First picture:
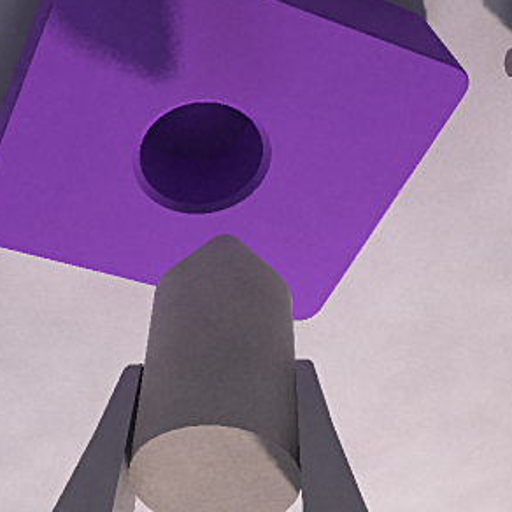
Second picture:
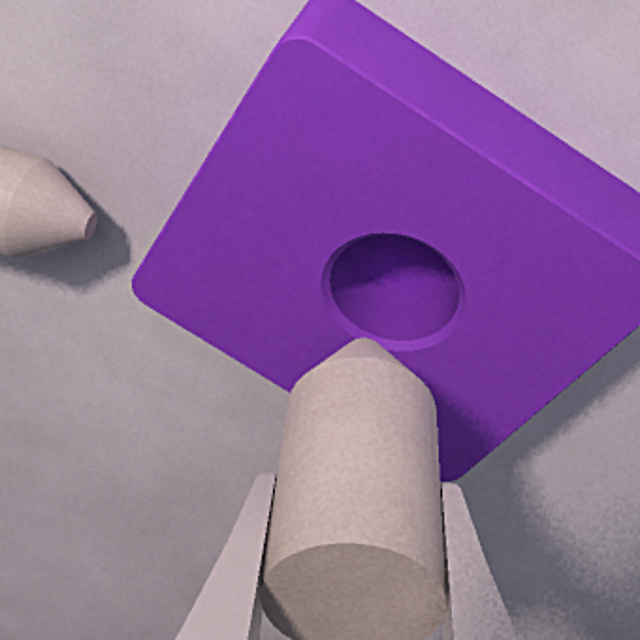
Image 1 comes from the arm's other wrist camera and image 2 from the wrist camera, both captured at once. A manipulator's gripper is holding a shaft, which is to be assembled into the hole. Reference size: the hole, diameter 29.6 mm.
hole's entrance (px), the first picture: (202, 159)
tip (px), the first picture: (225, 247)
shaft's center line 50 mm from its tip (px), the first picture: (215, 461)
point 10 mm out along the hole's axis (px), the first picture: (206, 184)
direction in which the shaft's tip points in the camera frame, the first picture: [0.06, -0.52, 0.85]
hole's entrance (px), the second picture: (392, 294)
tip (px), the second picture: (364, 352)
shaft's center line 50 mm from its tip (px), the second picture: (353, 582)
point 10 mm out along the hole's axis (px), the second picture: (384, 322)
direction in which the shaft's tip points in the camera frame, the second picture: [0.06, -0.52, 0.85]
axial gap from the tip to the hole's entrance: 25.8 mm
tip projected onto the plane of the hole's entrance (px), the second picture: (386, 274)
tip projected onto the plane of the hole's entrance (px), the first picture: (211, 175)
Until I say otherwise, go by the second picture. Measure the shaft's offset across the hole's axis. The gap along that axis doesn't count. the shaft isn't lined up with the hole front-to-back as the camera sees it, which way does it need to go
back, away from the camera
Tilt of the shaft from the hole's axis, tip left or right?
left
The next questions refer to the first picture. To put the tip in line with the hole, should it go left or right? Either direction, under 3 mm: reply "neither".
neither
